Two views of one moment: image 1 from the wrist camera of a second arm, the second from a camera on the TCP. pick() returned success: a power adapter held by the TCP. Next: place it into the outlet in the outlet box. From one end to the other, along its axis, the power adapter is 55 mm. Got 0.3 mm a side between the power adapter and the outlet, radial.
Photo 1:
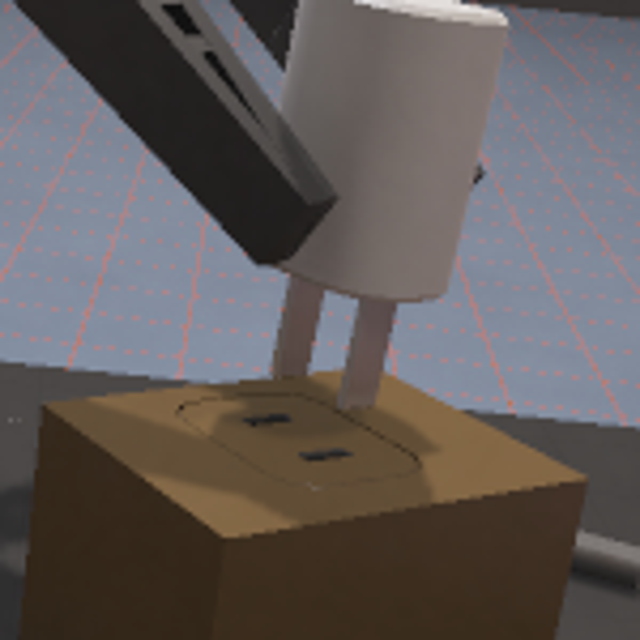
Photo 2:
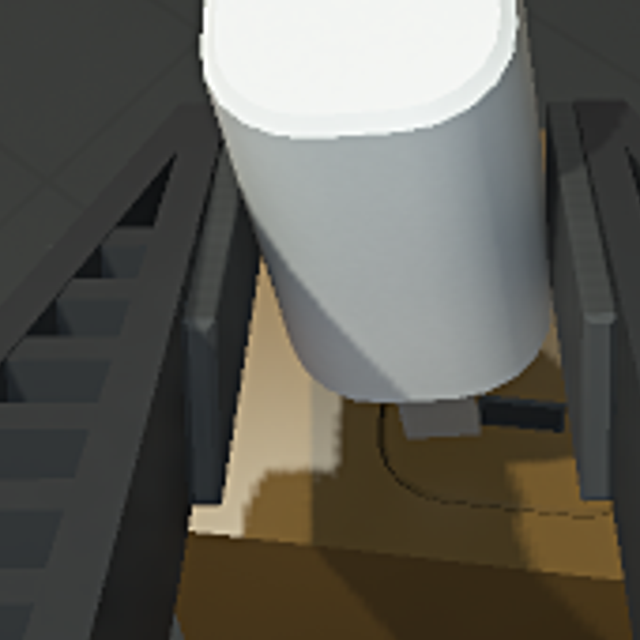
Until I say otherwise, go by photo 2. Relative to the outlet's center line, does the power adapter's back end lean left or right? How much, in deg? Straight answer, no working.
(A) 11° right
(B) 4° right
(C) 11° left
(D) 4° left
D
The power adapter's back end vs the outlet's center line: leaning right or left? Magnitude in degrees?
left, 4°
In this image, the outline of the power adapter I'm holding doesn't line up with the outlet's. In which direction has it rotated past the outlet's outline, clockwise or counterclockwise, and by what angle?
Counterclockwise, 8°.
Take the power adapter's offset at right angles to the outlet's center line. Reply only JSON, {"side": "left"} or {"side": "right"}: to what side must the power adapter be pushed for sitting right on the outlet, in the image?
{"side": "right"}
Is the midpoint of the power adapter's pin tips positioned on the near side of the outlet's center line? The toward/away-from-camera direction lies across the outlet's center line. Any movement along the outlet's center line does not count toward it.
yes
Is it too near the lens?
Yes
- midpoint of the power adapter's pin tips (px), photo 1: (321, 391)
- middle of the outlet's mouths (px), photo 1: (296, 436)
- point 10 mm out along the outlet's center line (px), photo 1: (306, 367)
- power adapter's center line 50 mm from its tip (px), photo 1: (397, 32)
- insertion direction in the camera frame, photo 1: [-0.09, 0.95, 0.30]
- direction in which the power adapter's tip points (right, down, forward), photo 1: [-0.15, 0.95, 0.27]
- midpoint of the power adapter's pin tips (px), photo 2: (442, 363)
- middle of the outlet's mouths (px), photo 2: (529, 348)
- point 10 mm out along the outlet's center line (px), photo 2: (528, 291)
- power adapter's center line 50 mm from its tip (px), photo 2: (366, 10)
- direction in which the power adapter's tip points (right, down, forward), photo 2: [0.11, 0.64, 0.76]
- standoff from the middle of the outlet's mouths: 4 mm
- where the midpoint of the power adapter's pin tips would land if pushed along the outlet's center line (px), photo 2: (444, 385)
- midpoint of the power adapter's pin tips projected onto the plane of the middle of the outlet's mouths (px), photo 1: (316, 419)
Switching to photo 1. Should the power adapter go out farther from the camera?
No
